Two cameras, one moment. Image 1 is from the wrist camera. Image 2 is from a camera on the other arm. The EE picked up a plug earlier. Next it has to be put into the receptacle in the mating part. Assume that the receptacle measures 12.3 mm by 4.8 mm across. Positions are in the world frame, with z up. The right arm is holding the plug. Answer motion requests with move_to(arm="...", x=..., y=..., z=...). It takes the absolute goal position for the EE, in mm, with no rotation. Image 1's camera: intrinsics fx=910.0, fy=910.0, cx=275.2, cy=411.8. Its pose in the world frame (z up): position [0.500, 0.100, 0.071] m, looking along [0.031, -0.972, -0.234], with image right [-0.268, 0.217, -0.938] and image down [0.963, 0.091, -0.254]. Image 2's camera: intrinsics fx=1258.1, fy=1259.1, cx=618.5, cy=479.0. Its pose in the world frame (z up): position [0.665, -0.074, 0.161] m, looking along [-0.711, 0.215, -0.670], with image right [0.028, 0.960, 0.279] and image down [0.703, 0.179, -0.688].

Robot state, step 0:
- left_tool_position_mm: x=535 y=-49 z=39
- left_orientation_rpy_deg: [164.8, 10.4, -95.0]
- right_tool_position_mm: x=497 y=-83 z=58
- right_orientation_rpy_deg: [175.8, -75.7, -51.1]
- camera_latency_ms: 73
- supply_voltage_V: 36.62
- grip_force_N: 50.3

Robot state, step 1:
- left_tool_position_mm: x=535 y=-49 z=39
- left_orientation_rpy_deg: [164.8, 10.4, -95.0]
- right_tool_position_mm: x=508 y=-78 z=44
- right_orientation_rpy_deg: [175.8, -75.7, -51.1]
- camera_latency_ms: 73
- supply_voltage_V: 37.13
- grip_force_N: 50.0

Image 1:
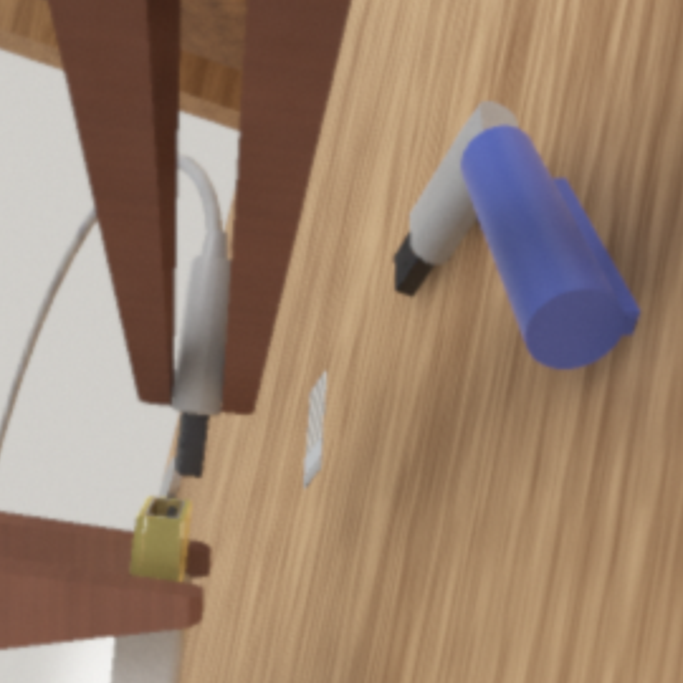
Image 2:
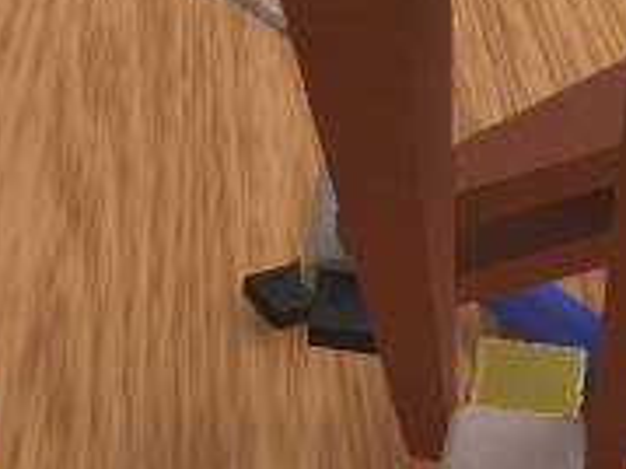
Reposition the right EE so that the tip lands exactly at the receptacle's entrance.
move_to(arm="right", x=511, y=-53, z=50)
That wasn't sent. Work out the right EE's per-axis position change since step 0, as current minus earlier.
x=11 y=5 z=-14
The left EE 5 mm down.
move_to(arm="left", x=535, y=-49, z=34)
